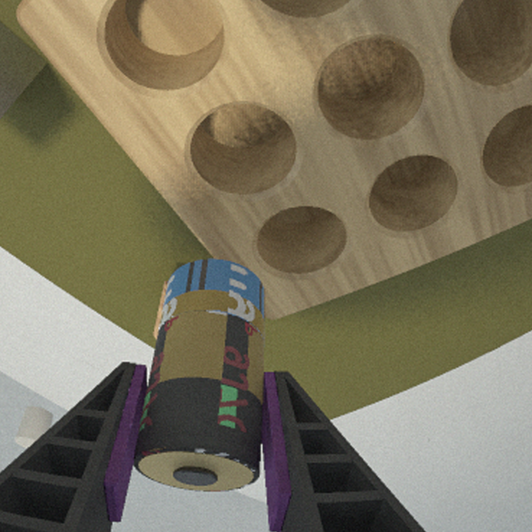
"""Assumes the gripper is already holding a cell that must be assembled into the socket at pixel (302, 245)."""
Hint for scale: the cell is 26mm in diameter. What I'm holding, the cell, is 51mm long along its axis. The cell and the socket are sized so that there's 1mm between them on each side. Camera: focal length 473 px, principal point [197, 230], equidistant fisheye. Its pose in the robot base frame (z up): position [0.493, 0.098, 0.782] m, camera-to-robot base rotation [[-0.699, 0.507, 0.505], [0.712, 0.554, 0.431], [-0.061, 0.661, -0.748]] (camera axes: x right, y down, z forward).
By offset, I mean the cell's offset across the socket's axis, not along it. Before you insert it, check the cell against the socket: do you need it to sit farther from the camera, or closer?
Farther

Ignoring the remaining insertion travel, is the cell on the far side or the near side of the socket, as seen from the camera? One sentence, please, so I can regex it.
It is on the near side.

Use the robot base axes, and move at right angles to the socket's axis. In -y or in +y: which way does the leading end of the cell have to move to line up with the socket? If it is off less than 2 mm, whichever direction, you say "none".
+y

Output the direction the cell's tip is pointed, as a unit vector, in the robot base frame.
[-0.03, 0.03, -1.00]

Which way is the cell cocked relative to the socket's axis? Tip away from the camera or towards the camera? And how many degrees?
1° away

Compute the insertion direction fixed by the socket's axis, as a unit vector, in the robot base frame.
[0.00, 0.00, -1.00]

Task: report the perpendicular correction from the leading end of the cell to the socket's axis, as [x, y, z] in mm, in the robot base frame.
[-17.0, 19.2, 0.0]

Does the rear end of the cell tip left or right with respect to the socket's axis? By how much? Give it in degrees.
2° left

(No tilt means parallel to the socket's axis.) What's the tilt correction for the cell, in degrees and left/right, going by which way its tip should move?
2° left

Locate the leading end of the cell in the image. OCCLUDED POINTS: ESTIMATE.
[215, 292]

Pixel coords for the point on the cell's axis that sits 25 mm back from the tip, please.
[207, 372]

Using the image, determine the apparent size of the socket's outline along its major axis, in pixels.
91

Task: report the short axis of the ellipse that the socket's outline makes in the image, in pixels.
66

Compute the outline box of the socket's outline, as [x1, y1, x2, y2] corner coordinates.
[257, 209, 347, 276]

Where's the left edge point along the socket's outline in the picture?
[256, 248]

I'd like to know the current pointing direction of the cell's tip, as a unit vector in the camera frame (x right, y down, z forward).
[0.10, -0.66, 0.75]

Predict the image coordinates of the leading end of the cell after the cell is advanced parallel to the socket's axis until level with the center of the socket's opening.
[218, 239]

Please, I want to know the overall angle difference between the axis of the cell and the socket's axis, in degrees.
3
